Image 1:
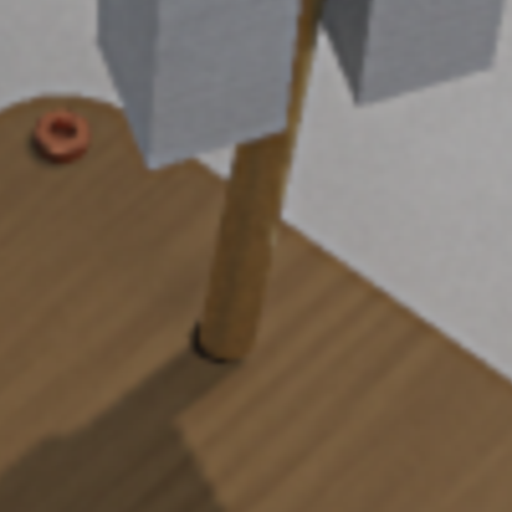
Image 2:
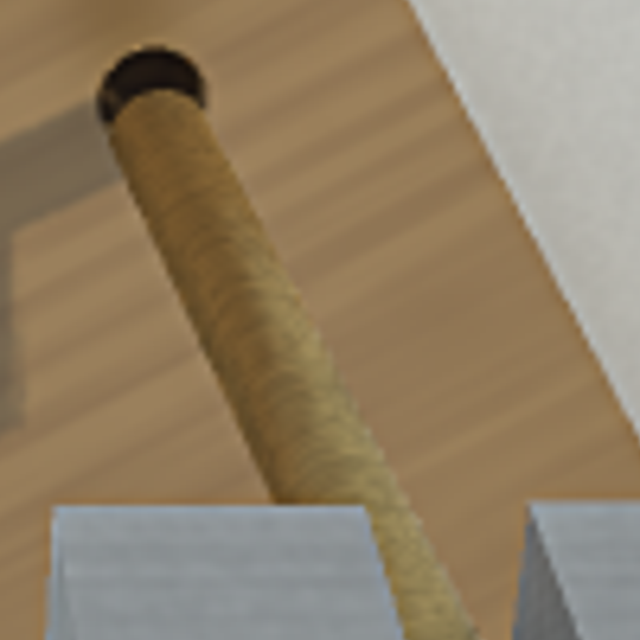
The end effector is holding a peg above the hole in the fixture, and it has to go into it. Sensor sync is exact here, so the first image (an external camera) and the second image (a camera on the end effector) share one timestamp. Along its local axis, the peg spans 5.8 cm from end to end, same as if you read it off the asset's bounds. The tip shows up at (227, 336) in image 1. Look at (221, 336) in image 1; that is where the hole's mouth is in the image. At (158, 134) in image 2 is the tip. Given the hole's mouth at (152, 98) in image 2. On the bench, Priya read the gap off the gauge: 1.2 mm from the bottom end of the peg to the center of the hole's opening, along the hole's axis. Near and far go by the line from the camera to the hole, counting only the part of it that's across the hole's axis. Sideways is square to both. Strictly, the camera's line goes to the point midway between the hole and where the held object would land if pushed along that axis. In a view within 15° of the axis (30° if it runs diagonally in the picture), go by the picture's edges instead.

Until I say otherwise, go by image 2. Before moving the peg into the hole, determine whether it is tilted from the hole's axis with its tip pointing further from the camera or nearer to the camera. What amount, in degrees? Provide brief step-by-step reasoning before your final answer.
If it were straight, the peg would be seen about 30° from end-on
It's seen about 33° from end-on
Its back end leans 33 - 30 = 3° further from the camera, so its tip points nearer to the camera
Answer: Nearer, 3°
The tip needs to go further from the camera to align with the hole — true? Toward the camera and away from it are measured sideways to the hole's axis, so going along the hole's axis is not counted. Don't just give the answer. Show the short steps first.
Image 2: tip at (158, 134), hole at (152, 98)
Image 1: tip at (227, 336), hole at (221, 336)
Let g be the gap along the axis, d the offset away from image 2's camera, and s the offset to the right in image 2
s ≈ -0.4 mm
In image 2 it looks 1.4 mm out along the axis: 0.49 g + 0.87 d = 1.4
In image 1 it looks 0.1 mm out along the axis: 0.62 g - 0.51 d + 0.59 s = 0.1
Solving: g = 1.3 mm, d = 0.9 mm
Answer: No
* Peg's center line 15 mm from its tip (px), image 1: (254, 202)
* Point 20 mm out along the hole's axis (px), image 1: (238, 148)
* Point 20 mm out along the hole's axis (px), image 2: (275, 369)
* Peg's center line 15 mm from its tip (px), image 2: (265, 352)
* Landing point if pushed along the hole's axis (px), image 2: (152, 121)
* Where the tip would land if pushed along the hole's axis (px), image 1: (226, 347)
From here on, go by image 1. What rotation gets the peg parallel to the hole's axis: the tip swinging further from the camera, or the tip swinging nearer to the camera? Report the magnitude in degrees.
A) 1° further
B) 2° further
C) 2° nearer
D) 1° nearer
C
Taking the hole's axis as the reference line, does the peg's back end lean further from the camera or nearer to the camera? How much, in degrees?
Nearer, 2°
